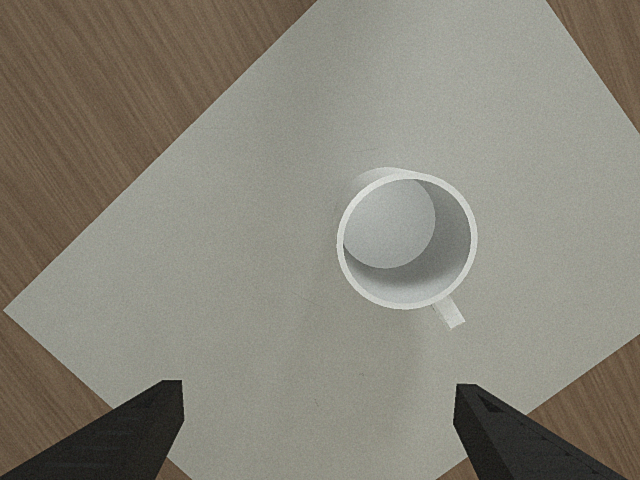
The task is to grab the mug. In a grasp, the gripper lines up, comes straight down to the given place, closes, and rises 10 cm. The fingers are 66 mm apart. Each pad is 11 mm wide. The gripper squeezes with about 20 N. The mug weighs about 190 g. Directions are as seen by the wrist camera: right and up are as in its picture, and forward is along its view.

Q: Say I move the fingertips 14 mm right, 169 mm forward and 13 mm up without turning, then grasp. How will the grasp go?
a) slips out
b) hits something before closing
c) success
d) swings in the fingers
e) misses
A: b
